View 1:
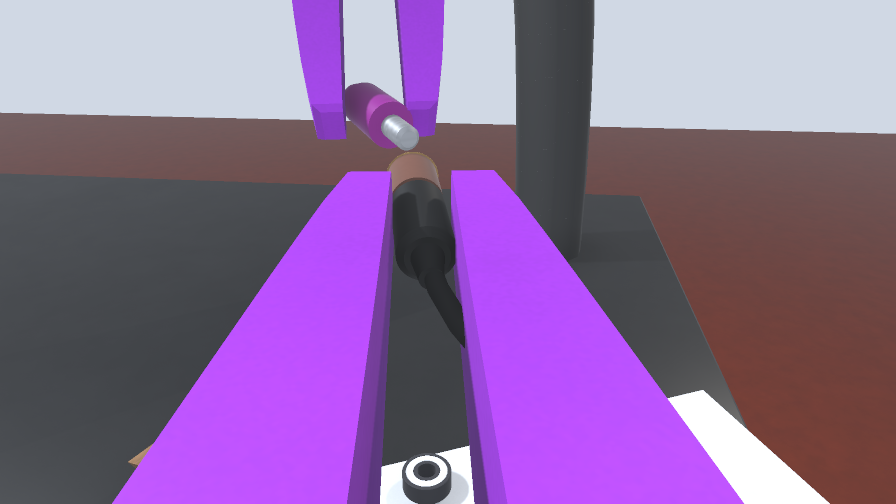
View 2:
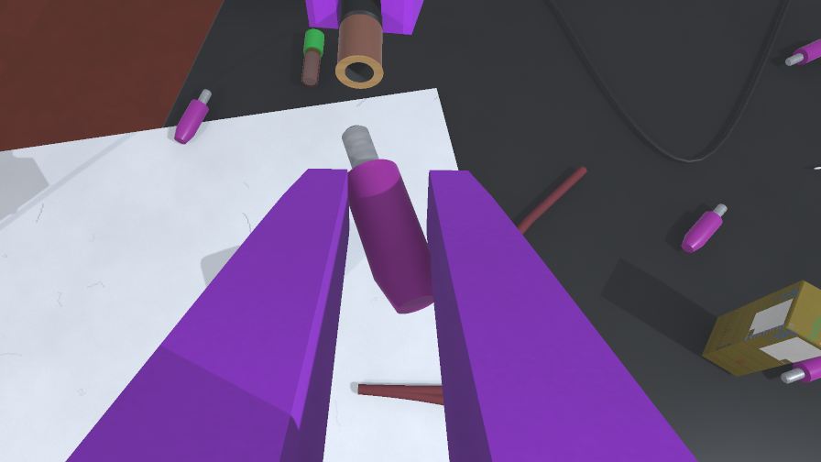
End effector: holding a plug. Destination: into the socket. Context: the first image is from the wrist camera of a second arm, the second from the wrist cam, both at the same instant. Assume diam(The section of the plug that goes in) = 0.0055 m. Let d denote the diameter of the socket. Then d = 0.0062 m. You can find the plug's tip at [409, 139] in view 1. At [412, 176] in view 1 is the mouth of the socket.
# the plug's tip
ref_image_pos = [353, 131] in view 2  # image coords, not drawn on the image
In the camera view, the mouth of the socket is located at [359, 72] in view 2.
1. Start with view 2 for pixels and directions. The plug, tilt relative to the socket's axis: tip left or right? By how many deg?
Left, 18.3°
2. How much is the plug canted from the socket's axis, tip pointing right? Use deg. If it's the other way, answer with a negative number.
-18.3
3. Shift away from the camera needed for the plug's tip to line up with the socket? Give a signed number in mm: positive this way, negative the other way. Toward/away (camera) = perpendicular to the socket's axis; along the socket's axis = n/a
2
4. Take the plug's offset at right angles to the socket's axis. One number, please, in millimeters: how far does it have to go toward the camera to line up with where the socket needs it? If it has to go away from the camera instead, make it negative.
-2 mm
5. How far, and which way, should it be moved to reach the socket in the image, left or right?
1 mm right
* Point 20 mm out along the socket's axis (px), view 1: [405, 142]
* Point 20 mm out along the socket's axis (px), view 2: [356, 150]
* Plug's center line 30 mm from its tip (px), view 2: [402, 264]
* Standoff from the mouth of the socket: 17 mm
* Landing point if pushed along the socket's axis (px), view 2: [356, 66]
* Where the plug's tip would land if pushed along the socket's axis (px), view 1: [414, 167]
